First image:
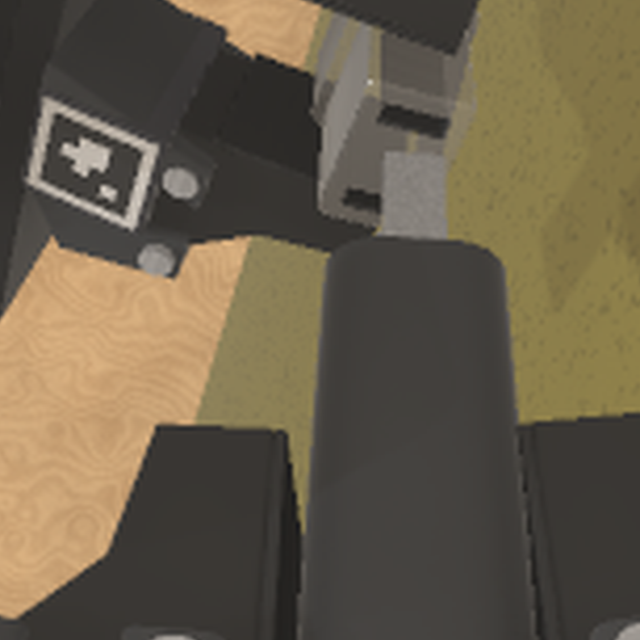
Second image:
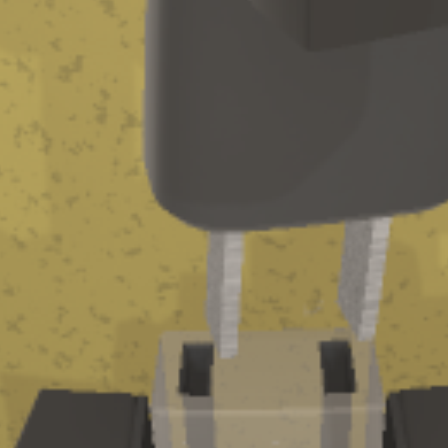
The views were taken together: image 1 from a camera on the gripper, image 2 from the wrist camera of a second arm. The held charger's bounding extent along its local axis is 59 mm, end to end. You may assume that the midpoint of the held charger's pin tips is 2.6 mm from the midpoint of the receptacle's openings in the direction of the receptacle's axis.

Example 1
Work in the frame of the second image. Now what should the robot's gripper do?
Swing the held charger's rear end 4° left, pivoting on its tip. Turn it 14° clockwise, as seen from its rear end. Shift the held charger 0.0020 m left and 0.0023 m towards the camera. Then guide it straight in.
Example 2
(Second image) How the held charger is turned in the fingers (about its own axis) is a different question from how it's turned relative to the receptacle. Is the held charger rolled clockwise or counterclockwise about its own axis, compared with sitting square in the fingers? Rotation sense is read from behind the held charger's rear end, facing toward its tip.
Clockwise
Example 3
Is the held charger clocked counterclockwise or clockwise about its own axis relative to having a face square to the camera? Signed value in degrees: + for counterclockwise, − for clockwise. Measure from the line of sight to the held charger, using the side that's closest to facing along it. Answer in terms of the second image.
19
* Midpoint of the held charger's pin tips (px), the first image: (408, 197)
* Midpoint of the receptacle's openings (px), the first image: (394, 164)
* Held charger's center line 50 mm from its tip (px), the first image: (408, 618)
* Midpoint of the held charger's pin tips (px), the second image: (288, 331)
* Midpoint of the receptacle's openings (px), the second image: (266, 367)
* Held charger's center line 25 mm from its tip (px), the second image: (309, 92)
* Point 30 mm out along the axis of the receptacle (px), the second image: (261, 76)
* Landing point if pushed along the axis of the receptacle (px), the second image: (288, 352)
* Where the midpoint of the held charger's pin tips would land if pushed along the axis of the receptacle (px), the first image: (408, 182)
